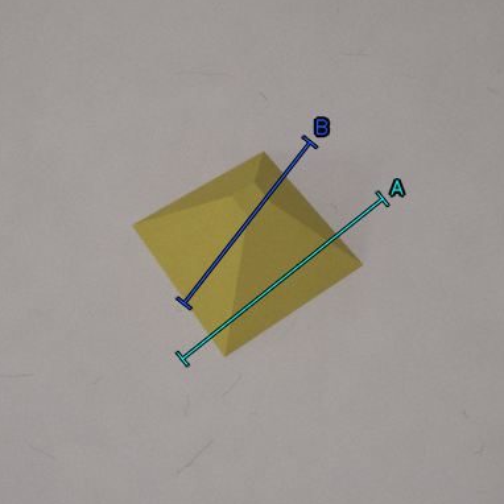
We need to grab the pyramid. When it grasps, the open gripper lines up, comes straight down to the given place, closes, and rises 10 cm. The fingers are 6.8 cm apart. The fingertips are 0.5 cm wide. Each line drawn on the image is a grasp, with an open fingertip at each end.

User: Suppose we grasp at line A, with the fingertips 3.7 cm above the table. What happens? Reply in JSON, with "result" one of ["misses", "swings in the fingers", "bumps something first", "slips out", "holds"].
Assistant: {"result": "misses"}
